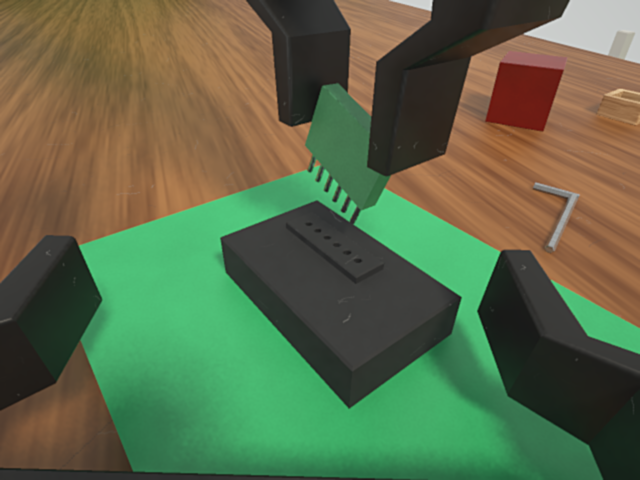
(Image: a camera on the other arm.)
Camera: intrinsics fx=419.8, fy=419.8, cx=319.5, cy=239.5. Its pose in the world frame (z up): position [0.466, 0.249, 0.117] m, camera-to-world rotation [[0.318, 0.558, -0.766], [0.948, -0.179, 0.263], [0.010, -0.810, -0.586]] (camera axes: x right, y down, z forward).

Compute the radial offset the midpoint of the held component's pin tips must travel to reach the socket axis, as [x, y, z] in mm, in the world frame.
[13.1, -3.9, 0.0]
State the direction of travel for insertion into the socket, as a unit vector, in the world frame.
[0.00, 0.00, -1.00]
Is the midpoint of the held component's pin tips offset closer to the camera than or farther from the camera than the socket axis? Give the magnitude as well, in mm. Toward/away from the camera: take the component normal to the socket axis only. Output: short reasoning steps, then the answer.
Lower end at [330, 195], socket at [331, 240]
Gap along the axis ≈ 9.3 mm
Pushed straight in, it lands at [329, 218]
Its miss has a component of 22.5 px farther from the camera
Scale that way ≈ 1.65 px/mm
Offset = 22.5 / 1.65 = 13.6 mm
=> Farther, 13.6 mm
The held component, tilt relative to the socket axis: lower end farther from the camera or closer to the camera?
Farther
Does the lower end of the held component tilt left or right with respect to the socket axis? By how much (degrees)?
Left, 15°
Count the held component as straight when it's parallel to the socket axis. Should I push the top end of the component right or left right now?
Left
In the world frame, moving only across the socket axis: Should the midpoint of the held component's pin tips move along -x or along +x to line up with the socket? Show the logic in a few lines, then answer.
Move right ≈ 1.0 mm, along [0.35, 0.94, 0.00]
Move farther from the camera ≈ -13.6 mm, along [-0.94, 0.35, 0.00]
x: 1.0 × 0.35 + -13.6 × -0.94 = 13.1 mm
=> +x
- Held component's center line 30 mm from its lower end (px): [359, 123]
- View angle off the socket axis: 54°
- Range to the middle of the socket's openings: 13.8 cm
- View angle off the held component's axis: 48°
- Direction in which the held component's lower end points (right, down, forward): [-0.26, 0.61, 0.75]
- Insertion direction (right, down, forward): [-0.01, 0.81, 0.59]
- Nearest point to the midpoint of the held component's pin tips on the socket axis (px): [332, 216]
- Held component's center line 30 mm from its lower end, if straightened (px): [332, 108]
